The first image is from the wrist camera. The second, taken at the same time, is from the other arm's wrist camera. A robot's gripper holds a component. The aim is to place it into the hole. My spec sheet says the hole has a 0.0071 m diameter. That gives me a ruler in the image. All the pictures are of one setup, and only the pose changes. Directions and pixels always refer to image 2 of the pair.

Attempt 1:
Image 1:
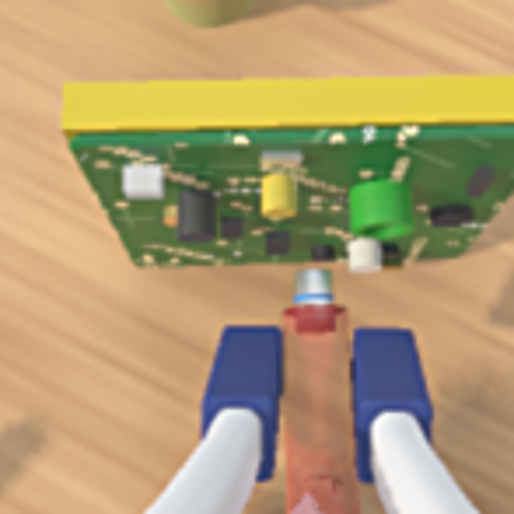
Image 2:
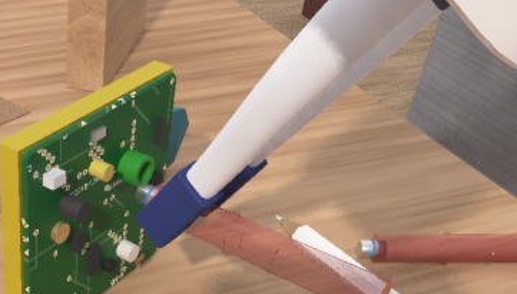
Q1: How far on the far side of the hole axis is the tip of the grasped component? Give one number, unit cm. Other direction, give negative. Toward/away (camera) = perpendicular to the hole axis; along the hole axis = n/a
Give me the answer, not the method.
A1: -1.01

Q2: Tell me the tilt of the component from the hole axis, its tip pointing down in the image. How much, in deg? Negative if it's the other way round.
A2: 0

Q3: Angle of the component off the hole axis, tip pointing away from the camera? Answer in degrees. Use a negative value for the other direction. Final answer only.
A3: 0
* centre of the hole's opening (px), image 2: [145, 172]

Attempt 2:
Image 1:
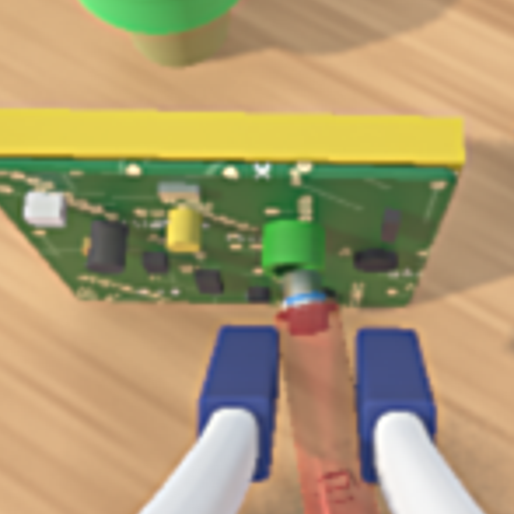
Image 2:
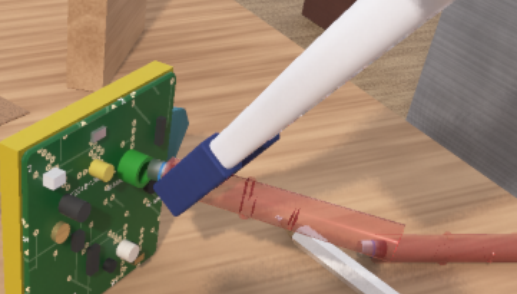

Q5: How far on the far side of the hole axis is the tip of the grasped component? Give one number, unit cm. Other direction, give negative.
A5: 0.01

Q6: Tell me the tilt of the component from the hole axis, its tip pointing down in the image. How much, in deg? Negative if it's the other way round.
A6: 6

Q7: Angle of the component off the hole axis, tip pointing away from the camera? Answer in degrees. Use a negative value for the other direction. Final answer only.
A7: -9
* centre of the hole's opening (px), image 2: [145, 172]

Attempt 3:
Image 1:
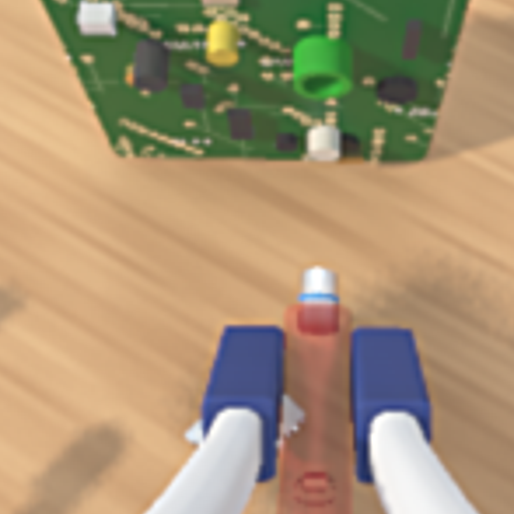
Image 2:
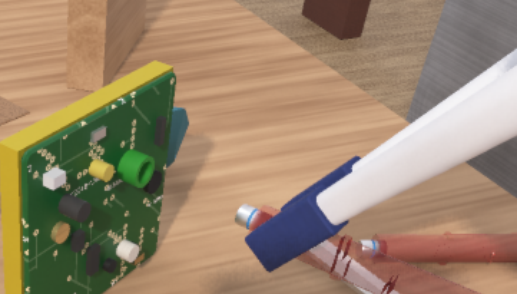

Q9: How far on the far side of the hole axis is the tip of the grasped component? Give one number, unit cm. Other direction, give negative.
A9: 0.00

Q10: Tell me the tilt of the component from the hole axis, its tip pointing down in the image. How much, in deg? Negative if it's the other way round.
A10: 0

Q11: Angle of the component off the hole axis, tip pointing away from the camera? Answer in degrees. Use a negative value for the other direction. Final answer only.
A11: 0
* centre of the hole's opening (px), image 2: [145, 172]

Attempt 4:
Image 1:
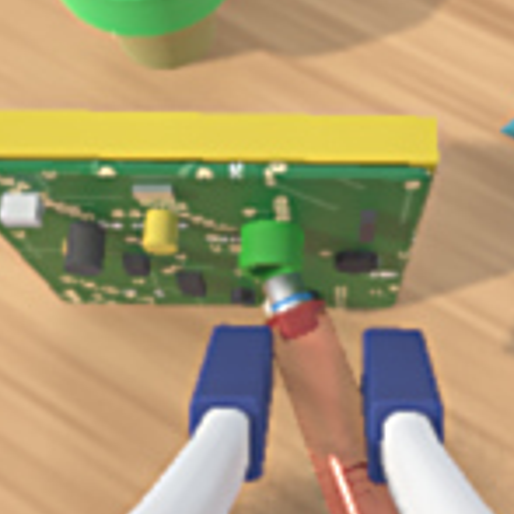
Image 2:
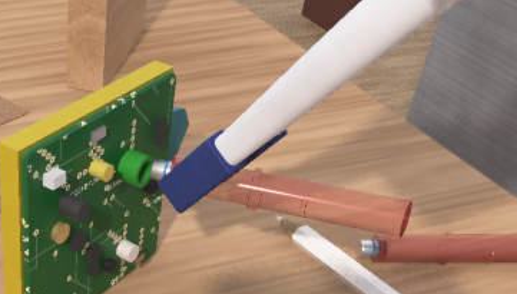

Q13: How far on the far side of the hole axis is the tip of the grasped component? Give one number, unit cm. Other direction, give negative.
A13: 0.08

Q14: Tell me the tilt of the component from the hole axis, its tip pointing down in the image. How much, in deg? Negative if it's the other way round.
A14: 11

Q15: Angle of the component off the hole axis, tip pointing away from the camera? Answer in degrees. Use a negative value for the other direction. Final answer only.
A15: -19
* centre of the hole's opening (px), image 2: [145, 172]

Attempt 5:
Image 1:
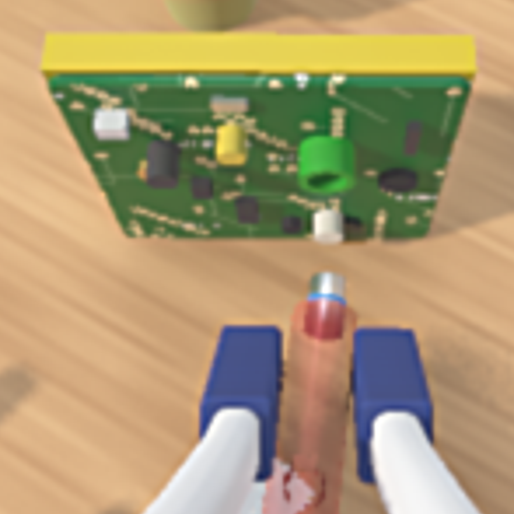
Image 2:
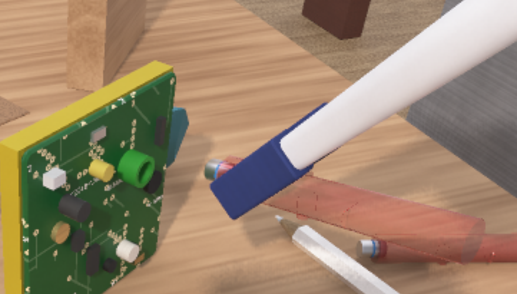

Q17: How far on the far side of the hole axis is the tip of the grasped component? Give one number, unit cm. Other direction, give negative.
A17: -0.51

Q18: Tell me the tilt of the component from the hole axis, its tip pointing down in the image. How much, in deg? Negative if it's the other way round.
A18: 5

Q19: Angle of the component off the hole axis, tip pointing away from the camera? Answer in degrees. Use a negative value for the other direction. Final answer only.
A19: 11
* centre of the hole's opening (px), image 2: [145, 172]

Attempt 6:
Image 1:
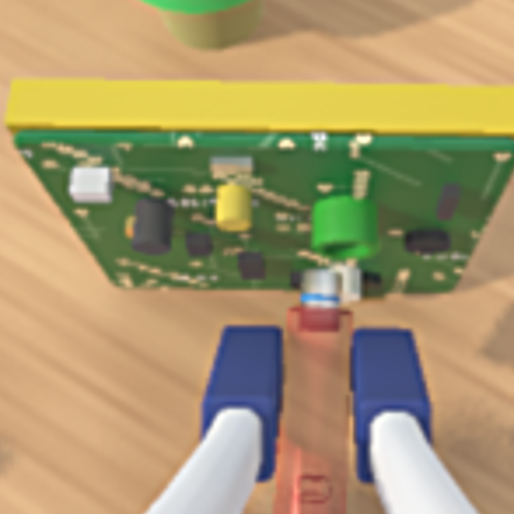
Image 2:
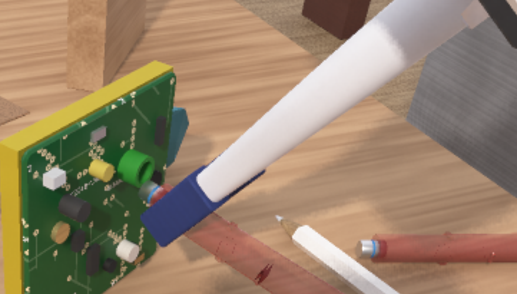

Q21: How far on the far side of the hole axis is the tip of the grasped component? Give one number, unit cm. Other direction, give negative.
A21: -0.11

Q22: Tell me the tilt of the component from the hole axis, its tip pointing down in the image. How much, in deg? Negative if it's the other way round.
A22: -8

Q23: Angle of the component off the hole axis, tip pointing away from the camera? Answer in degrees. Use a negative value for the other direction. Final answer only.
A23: -3
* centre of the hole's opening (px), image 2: [145, 172]
